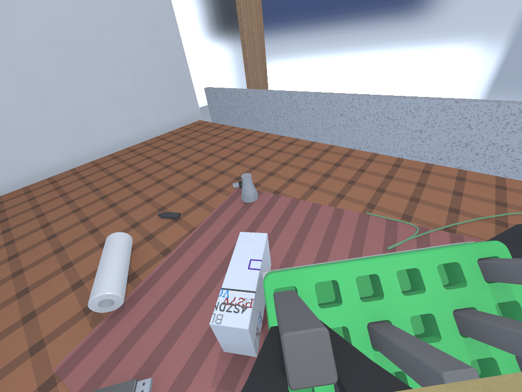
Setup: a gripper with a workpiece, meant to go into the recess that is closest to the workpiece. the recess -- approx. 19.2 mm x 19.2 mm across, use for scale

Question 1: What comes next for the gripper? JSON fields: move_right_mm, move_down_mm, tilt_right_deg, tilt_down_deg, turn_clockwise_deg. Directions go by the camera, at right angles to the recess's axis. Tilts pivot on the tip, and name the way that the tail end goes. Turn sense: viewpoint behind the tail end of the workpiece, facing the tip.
{"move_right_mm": 2.3, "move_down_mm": 1.1, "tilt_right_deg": 0, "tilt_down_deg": 0, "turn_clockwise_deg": 0}
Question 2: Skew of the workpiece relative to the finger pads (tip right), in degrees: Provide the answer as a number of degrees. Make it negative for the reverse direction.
0
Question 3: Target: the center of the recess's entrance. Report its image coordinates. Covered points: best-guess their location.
(286, 300)
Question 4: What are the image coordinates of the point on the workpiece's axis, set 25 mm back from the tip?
(289, 311)
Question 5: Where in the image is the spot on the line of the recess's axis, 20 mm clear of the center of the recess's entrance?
(289, 305)
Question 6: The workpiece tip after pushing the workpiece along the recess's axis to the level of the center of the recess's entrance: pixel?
(283, 298)
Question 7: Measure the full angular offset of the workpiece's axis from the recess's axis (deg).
0
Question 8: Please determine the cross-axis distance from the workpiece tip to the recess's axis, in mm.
2.5
